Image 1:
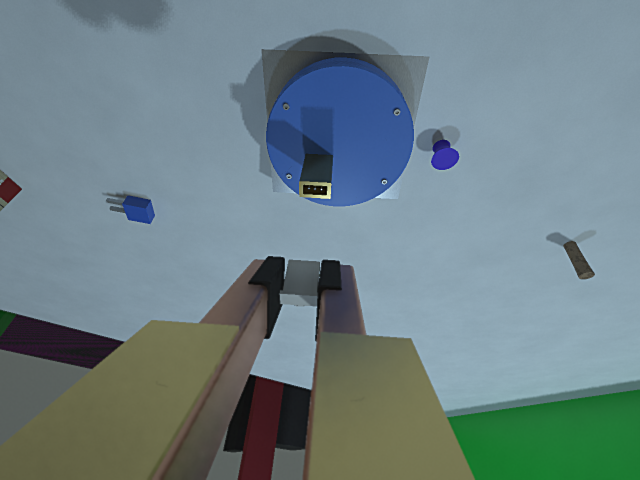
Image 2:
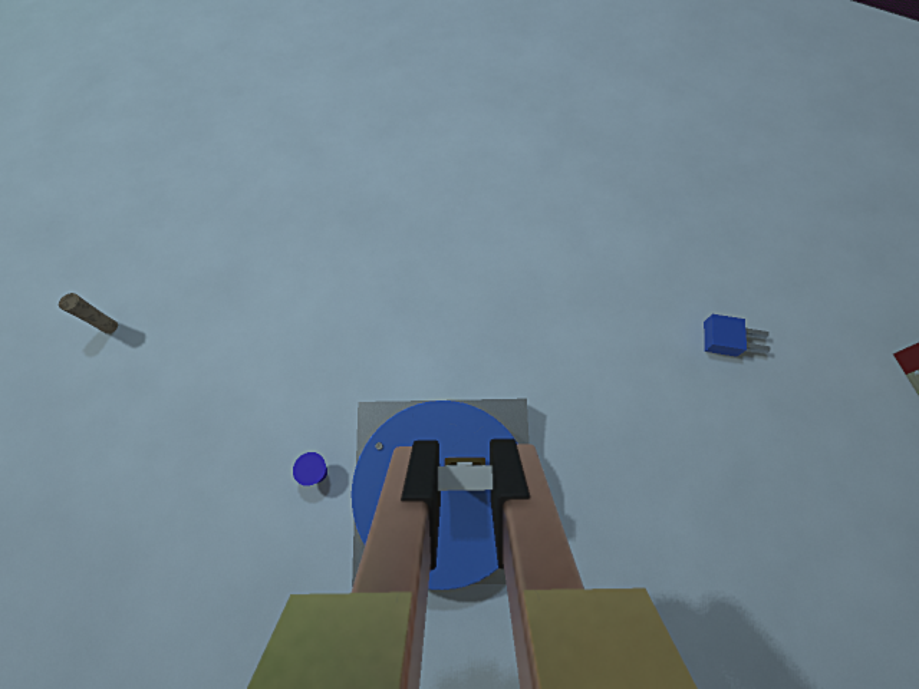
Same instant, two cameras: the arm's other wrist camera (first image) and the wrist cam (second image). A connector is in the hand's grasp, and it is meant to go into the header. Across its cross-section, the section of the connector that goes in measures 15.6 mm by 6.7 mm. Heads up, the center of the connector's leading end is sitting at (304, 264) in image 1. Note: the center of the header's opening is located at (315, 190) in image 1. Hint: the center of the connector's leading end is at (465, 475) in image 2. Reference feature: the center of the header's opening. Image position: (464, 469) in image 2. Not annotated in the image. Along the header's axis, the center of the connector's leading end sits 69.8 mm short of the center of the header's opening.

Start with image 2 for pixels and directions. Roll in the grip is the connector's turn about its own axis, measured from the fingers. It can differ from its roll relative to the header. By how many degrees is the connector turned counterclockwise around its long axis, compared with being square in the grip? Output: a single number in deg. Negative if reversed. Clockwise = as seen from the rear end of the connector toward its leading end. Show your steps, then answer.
Across its leading end, its midline runs from (443, 475) to (486, 474)
Square in the fingers, that would run from (443, 475) to (486, 474)
So it's rolled about 0°
Answer: 0
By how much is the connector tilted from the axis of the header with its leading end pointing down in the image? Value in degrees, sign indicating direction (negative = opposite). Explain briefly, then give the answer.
Leading end at (465, 475)
20 mm back along its center line: (465, 477)
If it were straight, that would be at (465, 477)
The difference has a component of 0.0 px down in the image
At about 3.26 px/mm, that's 0.0 / 3.26 = 0.0 mm
Its rear end leans asin(0.0 / 20) = 0° that way
Answer: 0
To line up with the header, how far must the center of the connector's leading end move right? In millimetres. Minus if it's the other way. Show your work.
Leading end at (465, 475), header at (464, 469)
Gap along the axis ≈ 69.8 mm
Pushed straight in, it lands at (464, 469)
Its miss has a component of 0.0 px left
Scale that way ≈ 1.96 px/mm
Offset = 0.0 / 1.96 = 0.0 mm
Answer: 0.0
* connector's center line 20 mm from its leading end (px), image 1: (299, 296)
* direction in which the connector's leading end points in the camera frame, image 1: [0.06, -0.65, 0.76]
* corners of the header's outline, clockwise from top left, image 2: (448, 462), (480, 461), (481, 476), (449, 477)
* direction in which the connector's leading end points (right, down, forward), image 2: [0.01, 0.24, 0.97]
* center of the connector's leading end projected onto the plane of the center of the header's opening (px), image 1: (315, 190)
